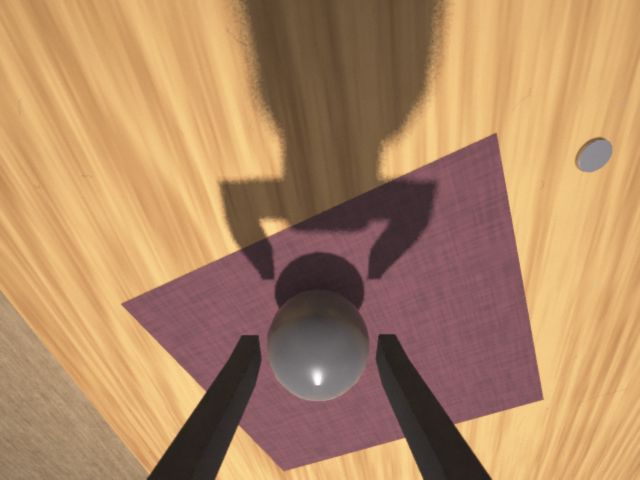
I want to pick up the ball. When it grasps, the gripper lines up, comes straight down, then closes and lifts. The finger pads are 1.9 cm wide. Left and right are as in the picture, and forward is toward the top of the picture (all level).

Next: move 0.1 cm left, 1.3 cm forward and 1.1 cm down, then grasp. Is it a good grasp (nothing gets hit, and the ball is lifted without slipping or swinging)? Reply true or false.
false

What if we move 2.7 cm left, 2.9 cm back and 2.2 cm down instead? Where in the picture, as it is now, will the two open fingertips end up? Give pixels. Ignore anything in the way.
(231, 354) and (325, 354)

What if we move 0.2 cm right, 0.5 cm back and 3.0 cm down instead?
(274, 317) and (370, 316)
